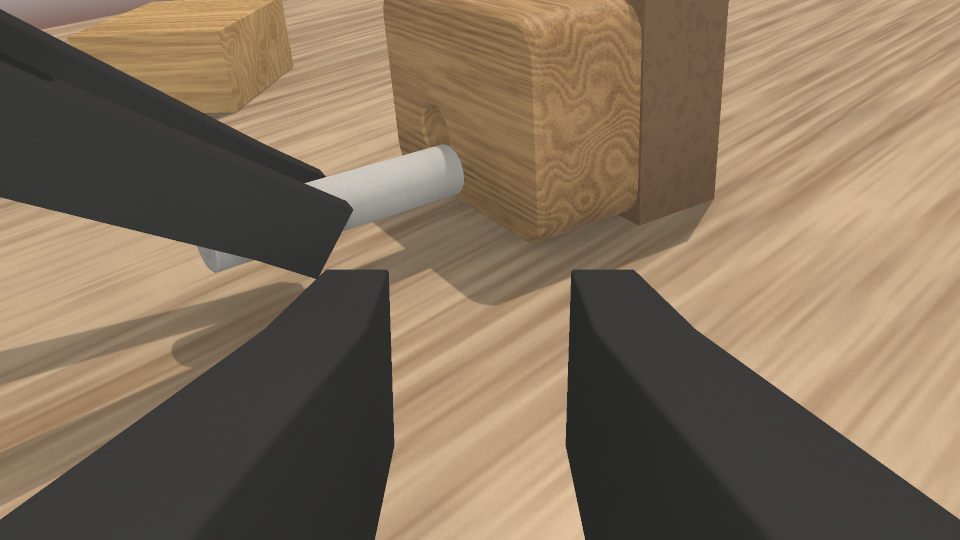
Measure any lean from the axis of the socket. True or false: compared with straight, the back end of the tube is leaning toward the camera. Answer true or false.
true
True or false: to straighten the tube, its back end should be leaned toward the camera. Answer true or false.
false
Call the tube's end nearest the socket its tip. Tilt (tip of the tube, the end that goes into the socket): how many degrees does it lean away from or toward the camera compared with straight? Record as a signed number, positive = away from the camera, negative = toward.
7°
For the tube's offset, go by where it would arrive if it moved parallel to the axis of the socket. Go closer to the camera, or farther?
Farther.
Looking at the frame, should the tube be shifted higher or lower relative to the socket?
Higher
